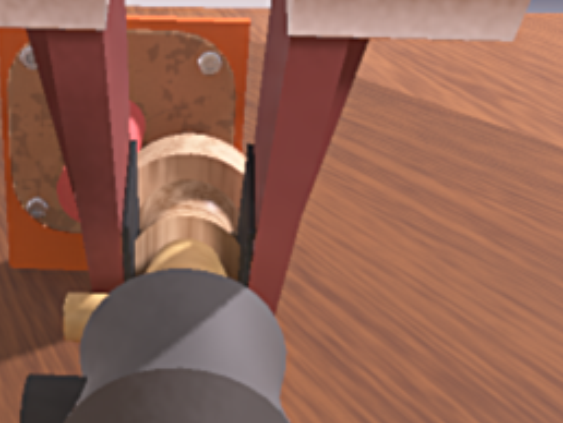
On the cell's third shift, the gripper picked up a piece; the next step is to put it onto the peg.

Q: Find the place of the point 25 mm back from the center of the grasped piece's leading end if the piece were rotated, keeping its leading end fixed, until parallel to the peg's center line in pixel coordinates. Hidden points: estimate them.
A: (185, 273)
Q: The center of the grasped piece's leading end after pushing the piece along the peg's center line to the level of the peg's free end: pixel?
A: (189, 200)
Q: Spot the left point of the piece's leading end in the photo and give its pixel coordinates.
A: (115, 190)
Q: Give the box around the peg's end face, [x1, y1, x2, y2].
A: [57, 157, 127, 225]
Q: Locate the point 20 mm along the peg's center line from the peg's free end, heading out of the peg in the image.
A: (73, 239)
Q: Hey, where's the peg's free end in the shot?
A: (92, 192)
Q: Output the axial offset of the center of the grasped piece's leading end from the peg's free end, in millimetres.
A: 3.0
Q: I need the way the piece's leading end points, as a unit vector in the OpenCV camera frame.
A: [0.05, -0.45, 0.89]
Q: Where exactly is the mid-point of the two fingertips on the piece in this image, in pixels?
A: (185, 296)
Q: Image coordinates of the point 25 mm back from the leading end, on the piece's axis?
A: (185, 282)
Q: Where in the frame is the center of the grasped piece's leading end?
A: (188, 206)
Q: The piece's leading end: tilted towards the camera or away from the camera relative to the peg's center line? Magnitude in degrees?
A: 2.5° towards
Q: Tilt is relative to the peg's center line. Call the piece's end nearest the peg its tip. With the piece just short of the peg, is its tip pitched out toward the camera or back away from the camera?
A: Out toward the camera
